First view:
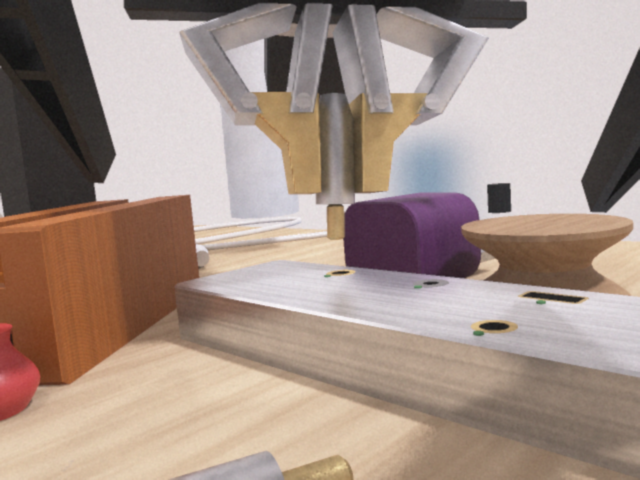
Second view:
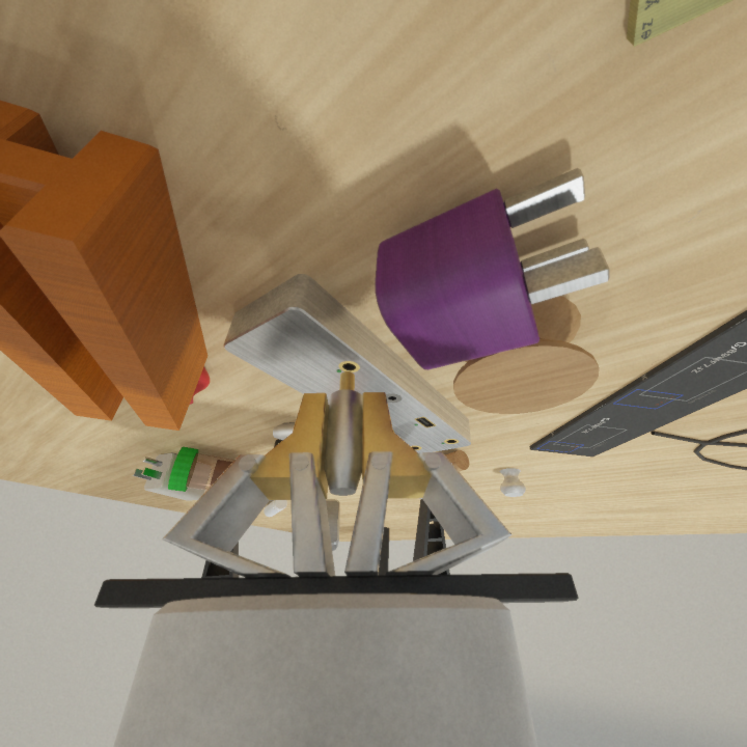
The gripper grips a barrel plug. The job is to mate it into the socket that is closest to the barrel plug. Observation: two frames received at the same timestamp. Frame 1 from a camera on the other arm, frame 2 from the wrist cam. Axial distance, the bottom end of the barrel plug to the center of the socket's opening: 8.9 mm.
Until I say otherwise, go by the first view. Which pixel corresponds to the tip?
(335, 239)
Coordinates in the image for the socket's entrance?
(340, 272)
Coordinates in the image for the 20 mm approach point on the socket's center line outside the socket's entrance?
(335, 206)
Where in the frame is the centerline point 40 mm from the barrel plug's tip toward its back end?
(333, 109)
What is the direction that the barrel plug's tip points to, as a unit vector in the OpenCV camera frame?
[0.02, 1.00, 0.05]
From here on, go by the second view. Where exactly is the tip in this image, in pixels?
(347, 374)
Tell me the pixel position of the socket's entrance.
(349, 366)
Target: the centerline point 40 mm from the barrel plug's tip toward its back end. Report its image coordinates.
(343, 478)
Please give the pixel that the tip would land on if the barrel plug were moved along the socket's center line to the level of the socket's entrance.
(349, 354)
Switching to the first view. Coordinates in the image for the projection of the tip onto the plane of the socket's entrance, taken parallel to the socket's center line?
(338, 267)
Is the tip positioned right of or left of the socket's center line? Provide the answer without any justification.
left
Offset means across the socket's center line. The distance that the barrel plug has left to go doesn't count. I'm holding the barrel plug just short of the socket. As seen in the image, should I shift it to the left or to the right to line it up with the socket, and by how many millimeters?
To the right, 0.7 mm
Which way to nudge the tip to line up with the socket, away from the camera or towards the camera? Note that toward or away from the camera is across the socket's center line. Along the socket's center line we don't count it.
towards
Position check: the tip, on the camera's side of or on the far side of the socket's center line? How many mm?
far side, 8.8 mm
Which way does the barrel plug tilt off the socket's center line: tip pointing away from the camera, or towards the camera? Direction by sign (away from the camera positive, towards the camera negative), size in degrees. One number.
-5
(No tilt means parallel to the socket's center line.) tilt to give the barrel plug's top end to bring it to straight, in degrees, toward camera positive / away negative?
+5°
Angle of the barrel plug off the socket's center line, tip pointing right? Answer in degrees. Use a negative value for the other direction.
-3
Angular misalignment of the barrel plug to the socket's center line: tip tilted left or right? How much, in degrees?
left, 3 degrees
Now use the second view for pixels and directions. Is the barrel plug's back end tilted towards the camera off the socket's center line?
yes
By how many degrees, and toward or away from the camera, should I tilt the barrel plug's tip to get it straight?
5 degrees, toward the camera.
